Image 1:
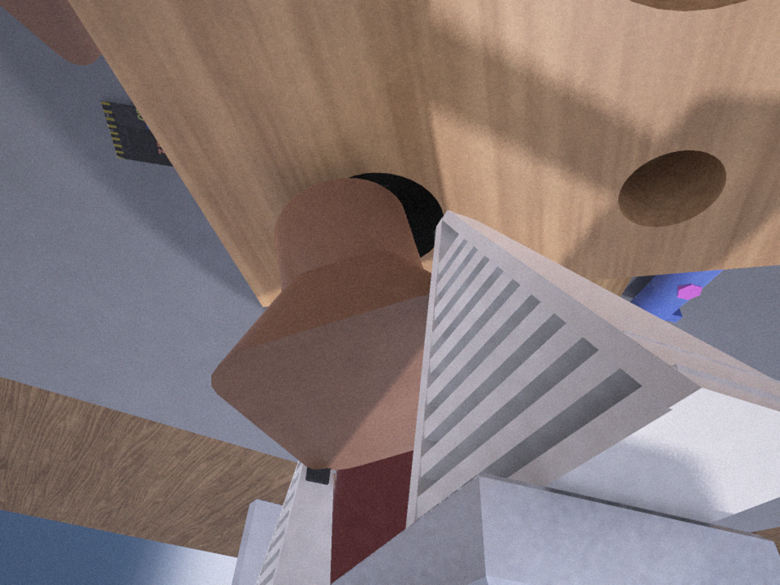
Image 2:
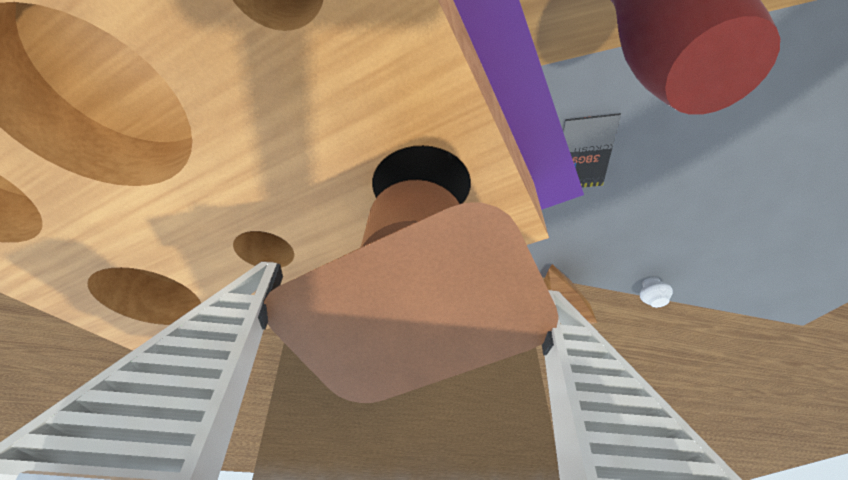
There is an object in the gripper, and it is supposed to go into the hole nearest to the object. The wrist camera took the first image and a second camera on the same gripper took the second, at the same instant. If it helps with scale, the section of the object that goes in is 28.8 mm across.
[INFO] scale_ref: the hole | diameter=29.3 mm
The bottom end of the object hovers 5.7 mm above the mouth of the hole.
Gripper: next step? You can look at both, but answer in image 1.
Swing the object's rear end 16.6 degrees left, pivoting on its leading end. Shift the object 9.0 mm right and 2.9 mm to the far side. Then slide it straight in.
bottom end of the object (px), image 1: (340, 225)
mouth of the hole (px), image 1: (381, 223)
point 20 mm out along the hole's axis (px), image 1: (373, 289)
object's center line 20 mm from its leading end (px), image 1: (356, 298)
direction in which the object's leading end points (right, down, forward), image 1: [-0.22, -0.79, 0.57]
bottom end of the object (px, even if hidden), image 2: (416, 222)
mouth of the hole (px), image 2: (421, 186)
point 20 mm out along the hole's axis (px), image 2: (421, 236)
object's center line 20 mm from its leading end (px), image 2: (414, 259)
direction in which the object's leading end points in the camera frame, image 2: [0.01, -0.53, 0.85]
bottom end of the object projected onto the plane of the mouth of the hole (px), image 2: (416, 208)
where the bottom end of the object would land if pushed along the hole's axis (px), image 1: (343, 208)
